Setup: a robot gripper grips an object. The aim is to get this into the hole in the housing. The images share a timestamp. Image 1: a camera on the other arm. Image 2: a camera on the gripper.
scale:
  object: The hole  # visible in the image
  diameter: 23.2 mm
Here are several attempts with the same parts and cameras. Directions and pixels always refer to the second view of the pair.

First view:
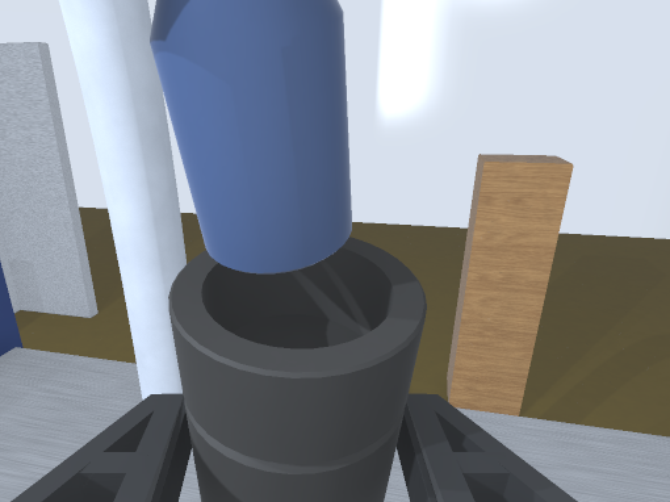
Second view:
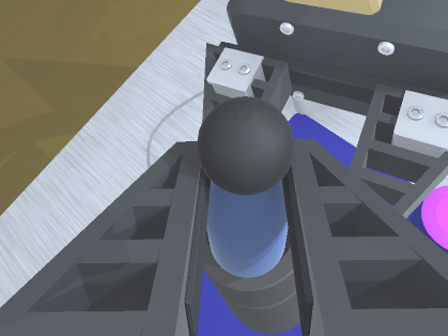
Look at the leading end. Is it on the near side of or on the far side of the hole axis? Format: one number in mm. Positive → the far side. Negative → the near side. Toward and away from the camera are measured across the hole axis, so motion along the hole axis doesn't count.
-5
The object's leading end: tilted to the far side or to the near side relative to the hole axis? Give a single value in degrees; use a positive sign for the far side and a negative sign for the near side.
3.0
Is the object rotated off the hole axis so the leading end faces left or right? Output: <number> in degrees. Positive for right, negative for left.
-7.8
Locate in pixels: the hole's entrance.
(249, 225)

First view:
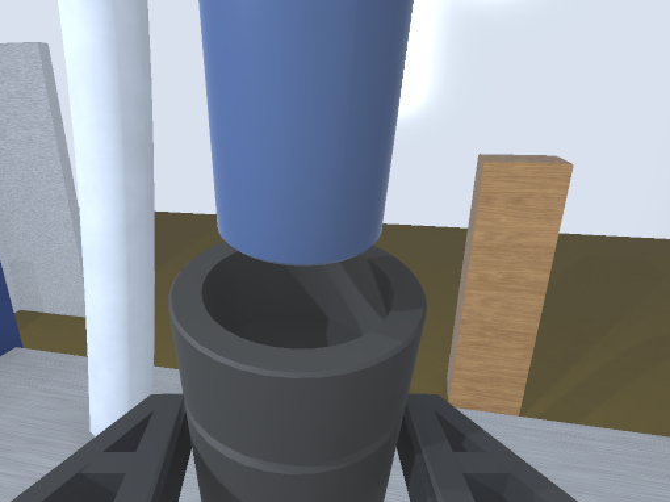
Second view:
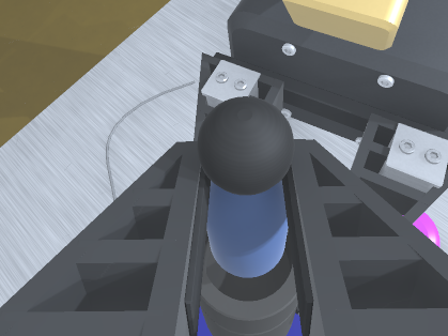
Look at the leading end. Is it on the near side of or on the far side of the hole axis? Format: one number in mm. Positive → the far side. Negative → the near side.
0
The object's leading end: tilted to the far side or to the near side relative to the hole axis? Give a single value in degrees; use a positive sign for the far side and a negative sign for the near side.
0.0
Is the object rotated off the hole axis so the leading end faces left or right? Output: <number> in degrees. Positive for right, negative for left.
0.0
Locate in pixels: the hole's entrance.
(247, 250)

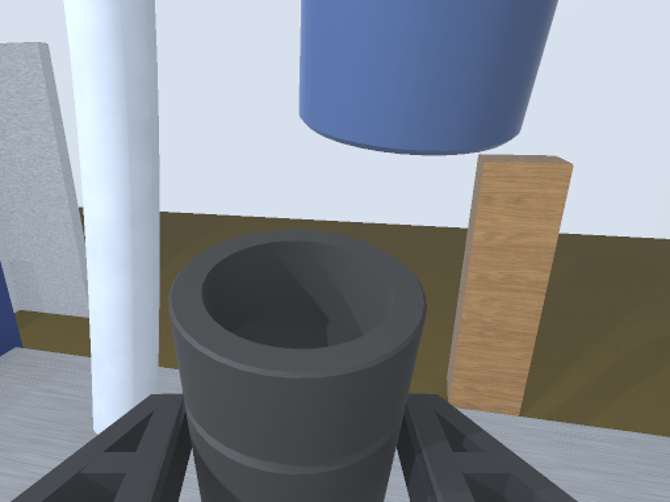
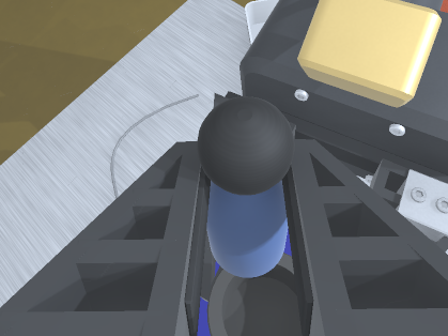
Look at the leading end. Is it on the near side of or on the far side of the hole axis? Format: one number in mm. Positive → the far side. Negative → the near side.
10
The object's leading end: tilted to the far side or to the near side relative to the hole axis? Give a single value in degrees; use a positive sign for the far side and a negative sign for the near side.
0.0
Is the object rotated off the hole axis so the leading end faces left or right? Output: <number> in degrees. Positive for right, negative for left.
0.0
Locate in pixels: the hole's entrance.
(266, 308)
